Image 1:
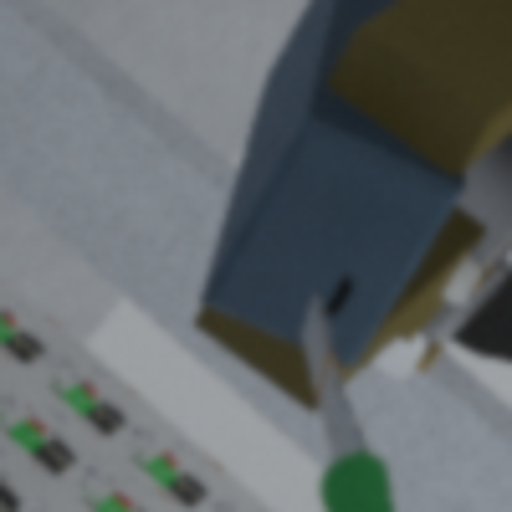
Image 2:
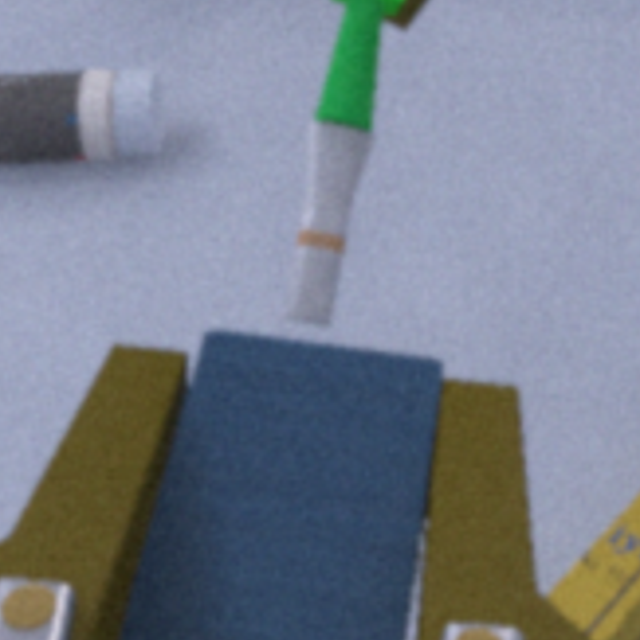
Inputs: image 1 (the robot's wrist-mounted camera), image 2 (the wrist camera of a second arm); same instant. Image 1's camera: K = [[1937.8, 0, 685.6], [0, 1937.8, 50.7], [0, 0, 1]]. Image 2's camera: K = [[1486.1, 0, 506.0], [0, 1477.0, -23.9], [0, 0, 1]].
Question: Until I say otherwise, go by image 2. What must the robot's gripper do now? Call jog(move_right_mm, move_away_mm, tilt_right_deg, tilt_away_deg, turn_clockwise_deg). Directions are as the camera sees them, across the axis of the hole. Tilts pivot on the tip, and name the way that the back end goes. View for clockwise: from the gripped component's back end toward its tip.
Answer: jog(-1.6, -2.7, 3, 17, 15)
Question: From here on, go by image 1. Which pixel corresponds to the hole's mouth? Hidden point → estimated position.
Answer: (339, 298)
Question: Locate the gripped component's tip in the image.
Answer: (313, 314)
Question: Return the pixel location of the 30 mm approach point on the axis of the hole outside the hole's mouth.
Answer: (308, 471)
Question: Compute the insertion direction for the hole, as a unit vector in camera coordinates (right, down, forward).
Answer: [-0.06, -0.43, 0.90]
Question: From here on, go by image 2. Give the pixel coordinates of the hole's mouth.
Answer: (283, 359)
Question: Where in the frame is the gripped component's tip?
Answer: (307, 321)
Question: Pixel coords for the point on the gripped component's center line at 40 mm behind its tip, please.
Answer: (362, 19)
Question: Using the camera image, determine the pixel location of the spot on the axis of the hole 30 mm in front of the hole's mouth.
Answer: (333, 150)
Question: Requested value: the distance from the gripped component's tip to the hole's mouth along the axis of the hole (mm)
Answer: 7 mm
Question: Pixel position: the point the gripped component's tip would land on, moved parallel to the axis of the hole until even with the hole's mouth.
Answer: (295, 373)
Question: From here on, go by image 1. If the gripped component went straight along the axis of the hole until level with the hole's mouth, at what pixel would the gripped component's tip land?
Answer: (320, 279)
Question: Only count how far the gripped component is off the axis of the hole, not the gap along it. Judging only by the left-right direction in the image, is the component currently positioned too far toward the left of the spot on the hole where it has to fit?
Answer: Yes
